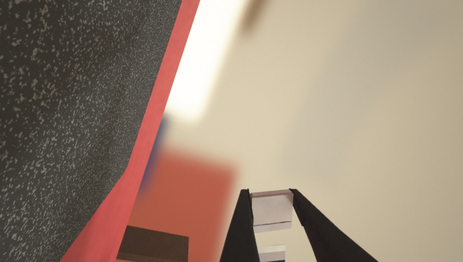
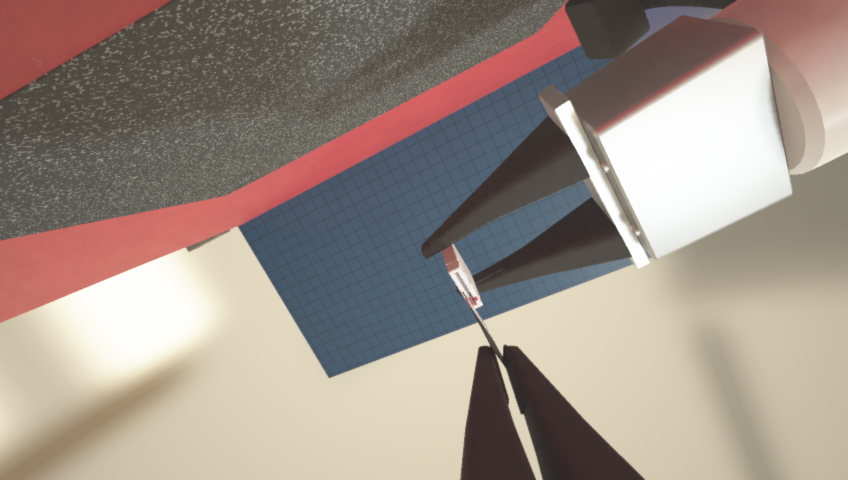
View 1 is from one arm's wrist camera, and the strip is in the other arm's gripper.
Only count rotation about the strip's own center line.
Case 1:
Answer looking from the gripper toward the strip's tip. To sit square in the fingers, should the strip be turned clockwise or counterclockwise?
Clockwise

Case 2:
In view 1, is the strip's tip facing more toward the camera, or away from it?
Toward

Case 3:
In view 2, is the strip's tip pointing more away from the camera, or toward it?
Away
